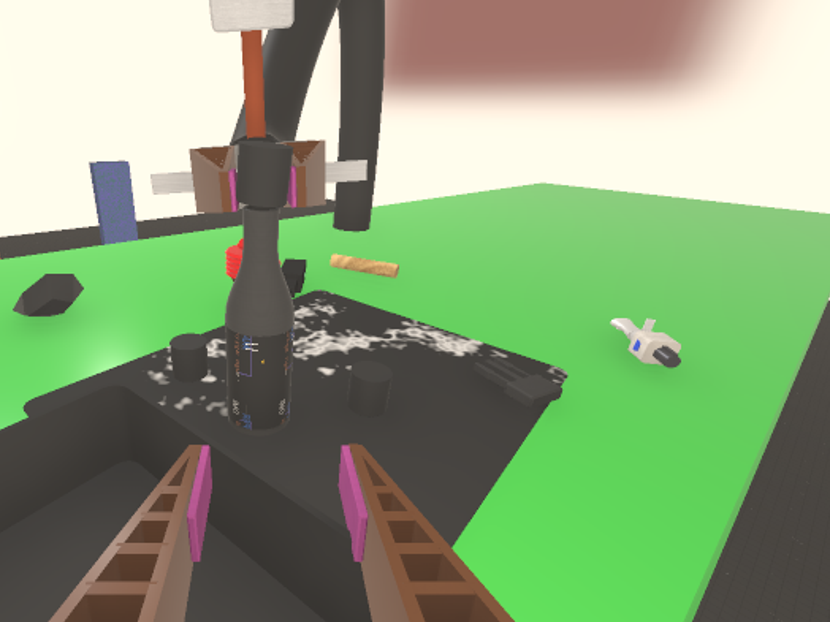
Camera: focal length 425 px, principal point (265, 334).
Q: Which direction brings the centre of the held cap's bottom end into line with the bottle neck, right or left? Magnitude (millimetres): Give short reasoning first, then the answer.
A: Lower end at (261, 201), bottle neck at (260, 207)
Gap along the axis ≈ 2.2 mm
Pushed straight on, it lands at (260, 206)
Its miss has a component of 0.0 px right
Scale that way ≈ 2.3 px/mm
Offset = 0.0 / 2.3 = 0.0 mm
Answer: 0.0 mm
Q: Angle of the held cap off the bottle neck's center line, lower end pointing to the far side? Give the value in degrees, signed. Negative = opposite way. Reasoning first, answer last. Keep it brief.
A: If it were straight, the held cap would be seen about 81° from end-on
It's seen about 77° from end-on
Its tail end leans 81 - 77 = 4° to the near side, so its lower end points to the far side
Answer: 4
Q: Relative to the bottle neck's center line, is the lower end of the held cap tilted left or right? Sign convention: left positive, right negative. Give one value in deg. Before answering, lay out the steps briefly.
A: Lower end at (261, 201)
20 mm back along its center line: (265, 151)
If it were straight, that would be at (261, 151)
The difference has a component of 3.9 px right
At about 2.42 px/mm, that's 3.9 / 2.42 = 1.6 mm
Its tail end leans asin(1.6 / 20) = 5° that way, so its lower end points left
Answer: 5
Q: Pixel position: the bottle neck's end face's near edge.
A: (260, 211)
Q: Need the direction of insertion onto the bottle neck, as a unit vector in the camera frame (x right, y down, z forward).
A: [-0.02, 0.89, 0.45]
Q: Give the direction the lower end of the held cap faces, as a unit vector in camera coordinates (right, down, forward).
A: [-0.10, 0.86, 0.50]
